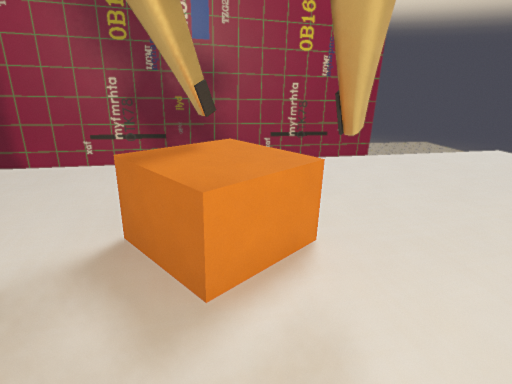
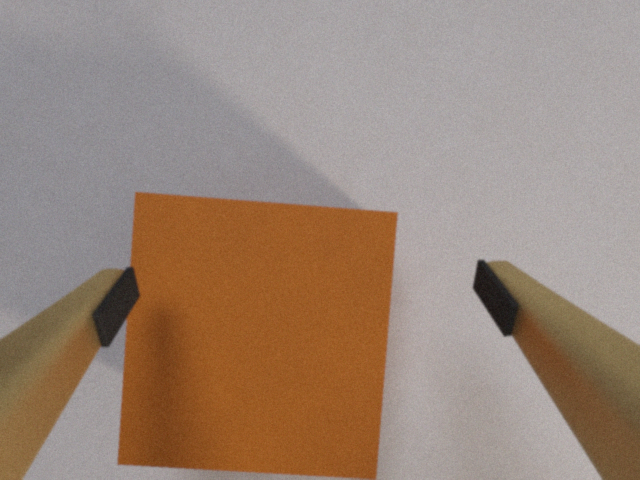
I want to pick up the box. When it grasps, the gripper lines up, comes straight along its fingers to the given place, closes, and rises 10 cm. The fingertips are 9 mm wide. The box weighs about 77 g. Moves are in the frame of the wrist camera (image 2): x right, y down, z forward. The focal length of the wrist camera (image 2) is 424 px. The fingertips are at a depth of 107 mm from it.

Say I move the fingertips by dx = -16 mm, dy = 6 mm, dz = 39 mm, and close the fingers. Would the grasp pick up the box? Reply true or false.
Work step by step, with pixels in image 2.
Open fingertips: (140, 287) and (387, 282)
Their height above the table: 29 mm
Way in: clear.
The fingers overlap it by 24 mm from their tips.
Width at the pads: 78 mm
Once gripped, the pads press on it about 5° from head-on.
Weight: about 77 g
Center of mass: (265, 320)
The pads can hold that.
Answer: true

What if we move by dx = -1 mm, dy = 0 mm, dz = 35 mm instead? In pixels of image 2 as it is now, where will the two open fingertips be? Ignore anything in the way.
(179, 270) and (432, 265)

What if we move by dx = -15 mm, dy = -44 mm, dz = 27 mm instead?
(126, 131) and (396, 128)

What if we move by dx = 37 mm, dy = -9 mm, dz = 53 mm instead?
(296, 243) and (519, 238)

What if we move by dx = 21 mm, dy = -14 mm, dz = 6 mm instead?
(225, 224) and (541, 219)
